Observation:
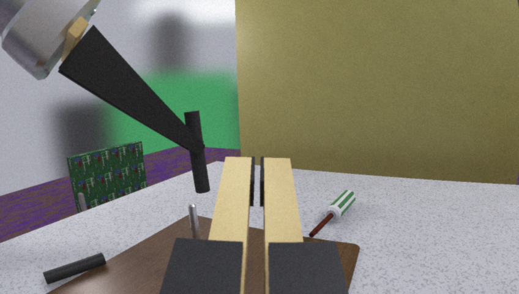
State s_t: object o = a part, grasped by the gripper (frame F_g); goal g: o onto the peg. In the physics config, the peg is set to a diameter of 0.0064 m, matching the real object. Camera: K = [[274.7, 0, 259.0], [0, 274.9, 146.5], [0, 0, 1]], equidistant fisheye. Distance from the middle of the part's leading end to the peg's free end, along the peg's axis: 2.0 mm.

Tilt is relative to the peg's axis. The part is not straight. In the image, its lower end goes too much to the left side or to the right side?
right

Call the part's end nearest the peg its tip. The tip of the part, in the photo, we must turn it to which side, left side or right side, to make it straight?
left

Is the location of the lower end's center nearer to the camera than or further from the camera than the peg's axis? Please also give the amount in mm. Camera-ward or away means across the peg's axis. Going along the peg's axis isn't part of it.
further, 21.7 mm

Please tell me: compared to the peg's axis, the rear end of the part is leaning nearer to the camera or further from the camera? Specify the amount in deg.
further, 1.1 deg
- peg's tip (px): [191, 203]
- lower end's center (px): [203, 190]
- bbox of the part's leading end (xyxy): [195, 188, 210, 193]
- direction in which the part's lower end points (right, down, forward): [0.10, 0.98, 0.18]
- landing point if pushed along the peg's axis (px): [203, 193]
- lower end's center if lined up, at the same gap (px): [191, 201]
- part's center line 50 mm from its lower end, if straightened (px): [197, 131]
